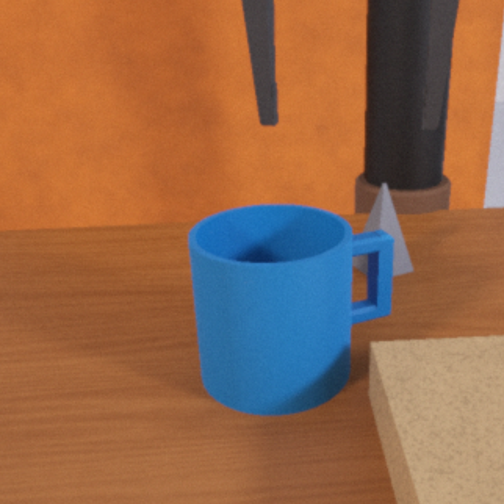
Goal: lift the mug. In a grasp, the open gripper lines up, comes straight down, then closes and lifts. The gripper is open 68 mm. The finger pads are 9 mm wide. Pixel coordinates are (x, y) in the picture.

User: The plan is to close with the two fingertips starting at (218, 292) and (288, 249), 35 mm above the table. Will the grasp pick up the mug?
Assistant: No
